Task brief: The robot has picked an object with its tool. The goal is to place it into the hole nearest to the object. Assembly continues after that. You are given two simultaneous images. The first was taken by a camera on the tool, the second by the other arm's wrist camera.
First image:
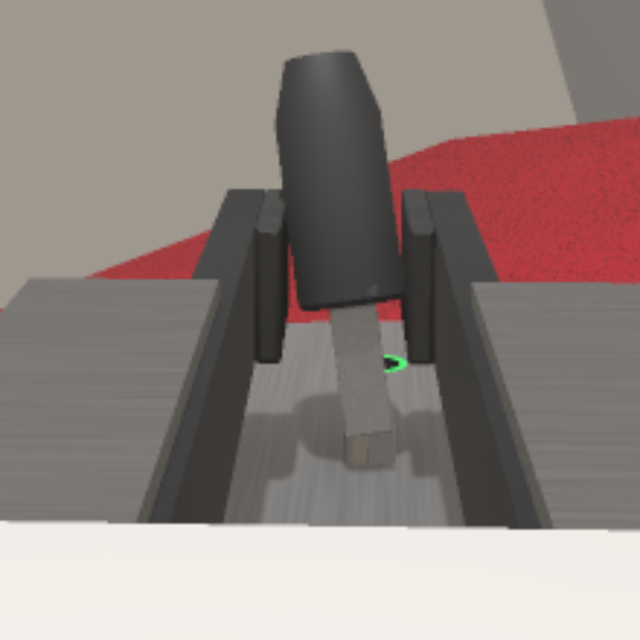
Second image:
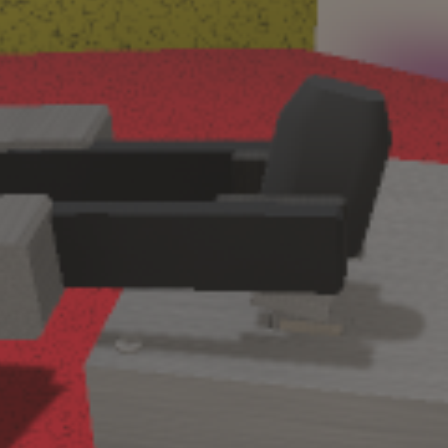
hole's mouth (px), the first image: [369, 442]
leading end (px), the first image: [369, 428]
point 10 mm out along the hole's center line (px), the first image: [366, 343]
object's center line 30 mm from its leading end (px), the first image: [328, 122]
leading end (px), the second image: [289, 308]
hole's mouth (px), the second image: [310, 323]
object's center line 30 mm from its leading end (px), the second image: [335, 128]
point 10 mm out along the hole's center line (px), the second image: [311, 268]
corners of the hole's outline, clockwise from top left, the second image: [272, 310], [352, 318], [348, 337], [266, 328]
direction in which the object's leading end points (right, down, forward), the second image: [-0.22, 0.80, 0.56]
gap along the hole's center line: 2.5 mm
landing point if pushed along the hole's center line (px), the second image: [288, 322]
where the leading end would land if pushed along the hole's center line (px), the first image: [370, 453]

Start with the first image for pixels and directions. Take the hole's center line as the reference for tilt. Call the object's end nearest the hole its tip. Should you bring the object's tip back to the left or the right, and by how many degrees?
The left, 6°

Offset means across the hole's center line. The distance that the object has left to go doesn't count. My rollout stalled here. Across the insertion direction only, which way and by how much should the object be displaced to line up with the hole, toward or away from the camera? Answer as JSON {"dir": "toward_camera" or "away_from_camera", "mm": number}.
{"dir": "away_from_camera", "mm": 3.3}

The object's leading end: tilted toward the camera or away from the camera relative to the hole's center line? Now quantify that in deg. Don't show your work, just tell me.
toward, 11 degrees

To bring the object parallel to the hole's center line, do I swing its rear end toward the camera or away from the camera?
toward

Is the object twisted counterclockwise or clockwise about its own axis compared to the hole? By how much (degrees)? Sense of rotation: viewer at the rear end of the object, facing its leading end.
counterclockwise, 1 degree
